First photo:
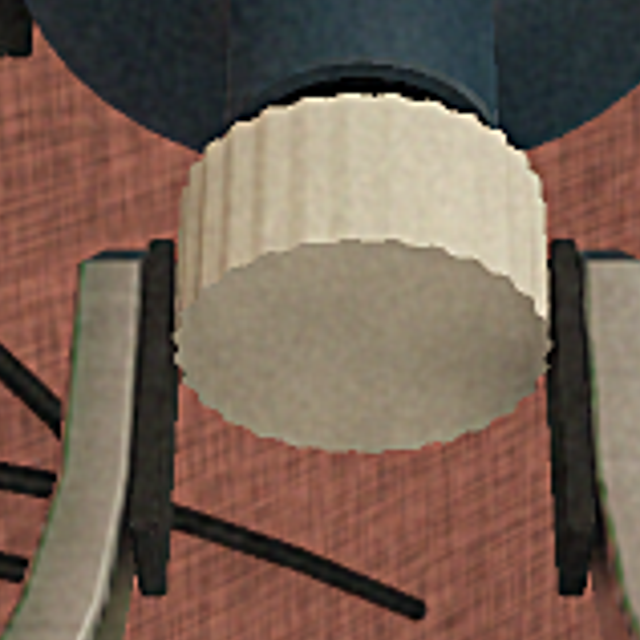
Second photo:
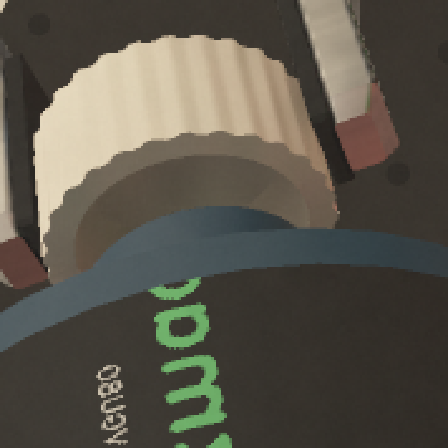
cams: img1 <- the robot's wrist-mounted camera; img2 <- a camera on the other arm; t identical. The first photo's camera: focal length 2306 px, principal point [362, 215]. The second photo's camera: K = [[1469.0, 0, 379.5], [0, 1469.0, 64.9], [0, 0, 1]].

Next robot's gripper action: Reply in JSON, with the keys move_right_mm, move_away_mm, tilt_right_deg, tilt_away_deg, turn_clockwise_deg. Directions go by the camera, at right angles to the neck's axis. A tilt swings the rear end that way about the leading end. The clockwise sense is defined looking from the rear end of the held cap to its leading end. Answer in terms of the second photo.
{"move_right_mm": 0.1, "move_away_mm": -0.1, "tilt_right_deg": 0, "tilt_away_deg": 0, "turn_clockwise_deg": 0}
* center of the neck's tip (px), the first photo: [361, 150]
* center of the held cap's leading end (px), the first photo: [362, 210]
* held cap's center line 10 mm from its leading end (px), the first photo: [362, 332]
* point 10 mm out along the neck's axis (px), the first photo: [361, 267]
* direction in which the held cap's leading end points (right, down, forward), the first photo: [0.00, -0.79, 0.61]
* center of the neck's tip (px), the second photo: [202, 285]
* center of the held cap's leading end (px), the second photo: [193, 238]
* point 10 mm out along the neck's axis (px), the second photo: [186, 195]
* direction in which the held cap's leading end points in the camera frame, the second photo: [0.23, 0.66, -0.72]
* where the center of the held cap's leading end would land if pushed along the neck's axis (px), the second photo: [202, 286]
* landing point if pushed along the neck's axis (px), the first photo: [362, 151]
